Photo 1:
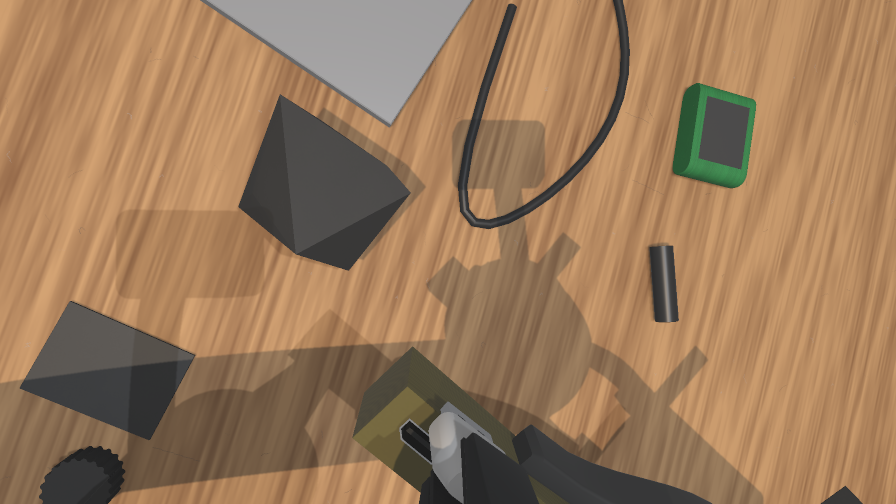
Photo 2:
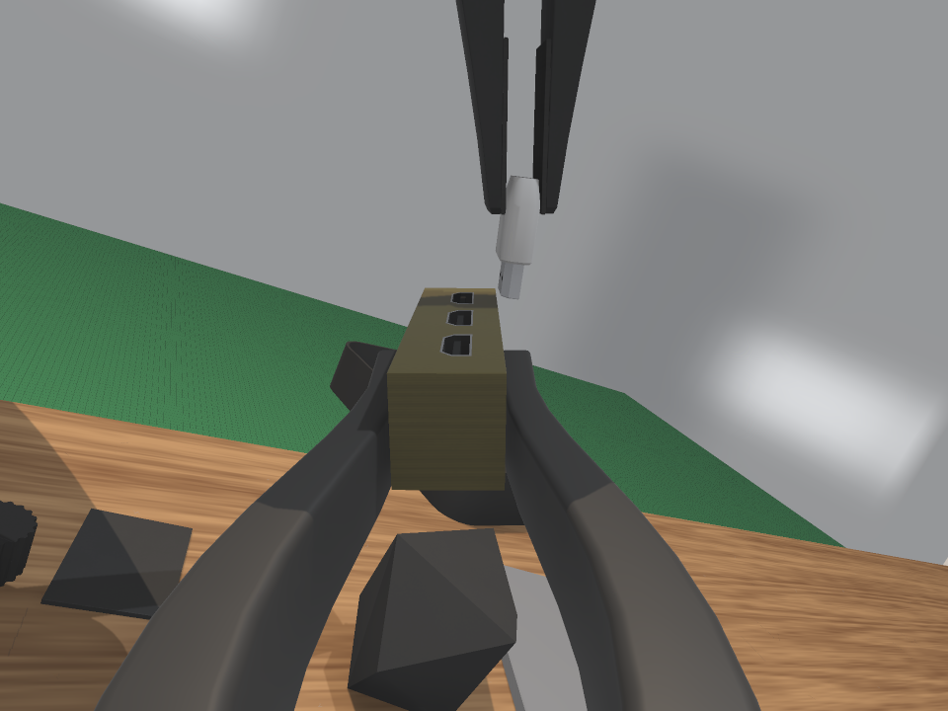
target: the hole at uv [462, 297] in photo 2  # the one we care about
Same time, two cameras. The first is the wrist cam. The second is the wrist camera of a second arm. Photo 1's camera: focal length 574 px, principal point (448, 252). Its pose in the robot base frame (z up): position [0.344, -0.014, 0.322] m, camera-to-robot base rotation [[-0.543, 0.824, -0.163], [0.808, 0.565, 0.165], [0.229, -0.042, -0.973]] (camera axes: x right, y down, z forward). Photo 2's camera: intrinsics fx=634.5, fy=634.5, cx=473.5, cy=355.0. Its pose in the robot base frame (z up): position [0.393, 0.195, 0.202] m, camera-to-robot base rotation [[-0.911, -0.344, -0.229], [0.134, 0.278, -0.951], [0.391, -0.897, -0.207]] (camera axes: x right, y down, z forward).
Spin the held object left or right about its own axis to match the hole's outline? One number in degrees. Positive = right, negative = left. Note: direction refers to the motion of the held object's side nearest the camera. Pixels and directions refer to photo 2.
-2

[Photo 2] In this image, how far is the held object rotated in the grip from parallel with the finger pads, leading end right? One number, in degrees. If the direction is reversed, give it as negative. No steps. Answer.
-7

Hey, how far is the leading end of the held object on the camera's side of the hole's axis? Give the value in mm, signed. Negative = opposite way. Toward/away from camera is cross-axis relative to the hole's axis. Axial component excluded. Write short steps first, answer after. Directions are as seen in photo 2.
Photo 2: leading end at (507, 293), hole at (462, 297)
Photo 1: leading end at (463, 424), hole at (424, 444)
Let g be the gap along the axis, d the offset away from photo 2's camera, and s the offset to the right in photo 2
s ≈ 11.7 mm
In photo 2 it looks 1.2 mm out along the axis: 0.98 g + 0.2 d - 0.01 s = 1.2
In photo 1 it looks 9.1 mm across the axis (right is positive): -0.76 d + 0.66 s = 9.1
Solving: g = 1.7 mm, d = -1.8 mm
So: +1.8
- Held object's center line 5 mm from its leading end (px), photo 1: (465, 434)
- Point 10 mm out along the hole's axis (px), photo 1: (422, 471)
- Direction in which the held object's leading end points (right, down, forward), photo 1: [-0.09, -0.21, 0.97]
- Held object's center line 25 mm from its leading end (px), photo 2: (521, 194)
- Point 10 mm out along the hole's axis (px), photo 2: (462, 259)
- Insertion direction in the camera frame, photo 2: [0.00, 0.96, 0.29]
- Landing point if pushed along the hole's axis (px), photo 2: (507, 299)
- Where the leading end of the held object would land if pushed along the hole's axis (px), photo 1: (463, 420)

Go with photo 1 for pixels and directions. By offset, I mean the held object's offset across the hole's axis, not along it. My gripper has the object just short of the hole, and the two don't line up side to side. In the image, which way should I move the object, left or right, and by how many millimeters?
Left, 9.5 mm

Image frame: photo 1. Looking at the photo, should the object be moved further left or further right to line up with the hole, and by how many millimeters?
Further left, 9.5 mm
